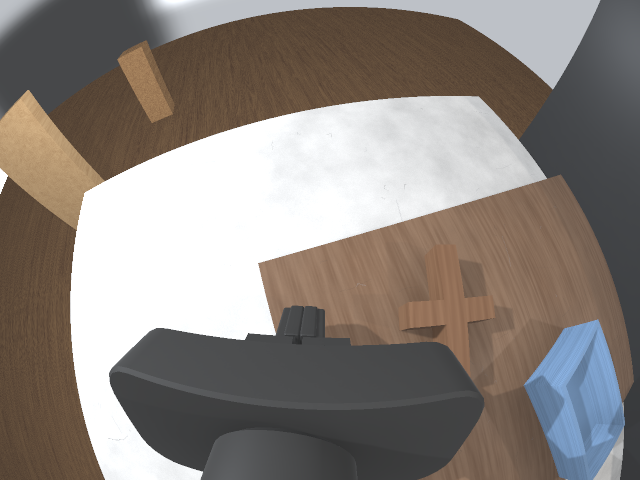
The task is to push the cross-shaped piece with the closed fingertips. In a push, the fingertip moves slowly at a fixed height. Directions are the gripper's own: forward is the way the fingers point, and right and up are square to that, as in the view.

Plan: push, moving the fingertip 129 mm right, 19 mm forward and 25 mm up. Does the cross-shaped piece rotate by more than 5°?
Yes.

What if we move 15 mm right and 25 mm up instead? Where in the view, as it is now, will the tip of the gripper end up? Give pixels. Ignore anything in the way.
(329, 279)

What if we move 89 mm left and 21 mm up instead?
(170, 276)

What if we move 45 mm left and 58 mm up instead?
(225, 219)

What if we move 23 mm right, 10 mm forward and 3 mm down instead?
(340, 314)

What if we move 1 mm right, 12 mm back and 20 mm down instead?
(304, 354)
